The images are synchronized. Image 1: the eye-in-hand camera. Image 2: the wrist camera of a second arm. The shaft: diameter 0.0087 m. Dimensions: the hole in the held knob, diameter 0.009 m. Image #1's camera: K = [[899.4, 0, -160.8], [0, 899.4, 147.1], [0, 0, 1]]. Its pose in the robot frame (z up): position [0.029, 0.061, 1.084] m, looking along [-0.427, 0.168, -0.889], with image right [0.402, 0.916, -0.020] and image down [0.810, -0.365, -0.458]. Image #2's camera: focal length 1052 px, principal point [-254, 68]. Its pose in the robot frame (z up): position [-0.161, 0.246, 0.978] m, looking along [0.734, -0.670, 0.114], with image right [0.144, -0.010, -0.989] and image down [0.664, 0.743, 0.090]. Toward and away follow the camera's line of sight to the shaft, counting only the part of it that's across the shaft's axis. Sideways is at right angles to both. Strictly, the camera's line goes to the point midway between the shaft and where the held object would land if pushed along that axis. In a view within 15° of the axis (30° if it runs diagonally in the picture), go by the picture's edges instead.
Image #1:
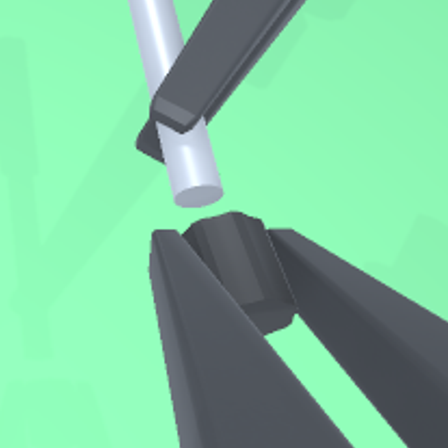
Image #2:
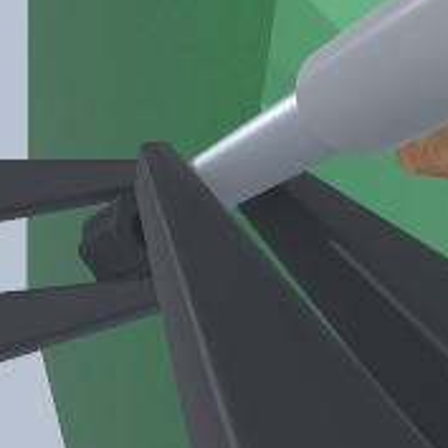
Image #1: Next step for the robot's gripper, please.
Swing the held knob's back end 5° left and 5° farther from the camera, pivoting on its leading end. Shift the held knob 1.7 mm left and 0.9 mm closer to the camera. Then guide it straight on.

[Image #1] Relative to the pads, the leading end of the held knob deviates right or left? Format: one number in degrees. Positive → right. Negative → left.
-4
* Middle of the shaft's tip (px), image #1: [198, 196]
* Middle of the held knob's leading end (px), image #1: [218, 234]
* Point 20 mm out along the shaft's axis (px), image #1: [223, 298]
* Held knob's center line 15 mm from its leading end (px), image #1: [245, 309]
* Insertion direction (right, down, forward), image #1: [0.00, -0.84, 0.54]
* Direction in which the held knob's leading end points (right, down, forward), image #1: [-0.05, -0.78, 0.62]
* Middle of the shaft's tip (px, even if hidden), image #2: [168, 208]
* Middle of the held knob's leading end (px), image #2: [156, 227]
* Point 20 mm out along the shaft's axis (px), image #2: [132, 229]
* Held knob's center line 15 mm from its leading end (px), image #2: [122, 246]
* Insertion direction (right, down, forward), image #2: [-0.05, -0.32, -0.95]
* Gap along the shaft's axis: 7.8 mm
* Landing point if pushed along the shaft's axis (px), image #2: [171, 219]
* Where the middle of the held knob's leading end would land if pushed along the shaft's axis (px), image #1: [208, 197]
